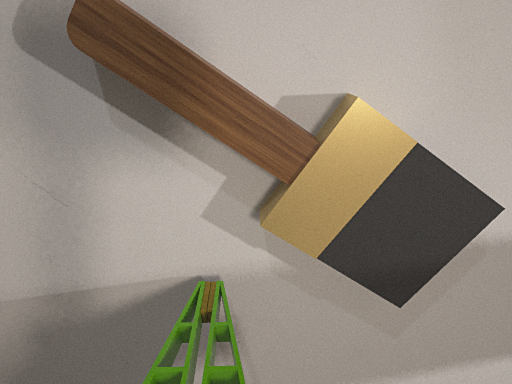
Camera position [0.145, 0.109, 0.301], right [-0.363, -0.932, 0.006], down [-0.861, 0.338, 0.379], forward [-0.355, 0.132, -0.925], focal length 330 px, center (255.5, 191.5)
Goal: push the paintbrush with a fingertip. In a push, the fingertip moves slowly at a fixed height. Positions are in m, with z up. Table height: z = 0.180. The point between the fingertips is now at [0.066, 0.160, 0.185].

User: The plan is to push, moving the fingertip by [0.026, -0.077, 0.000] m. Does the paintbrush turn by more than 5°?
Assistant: Yes
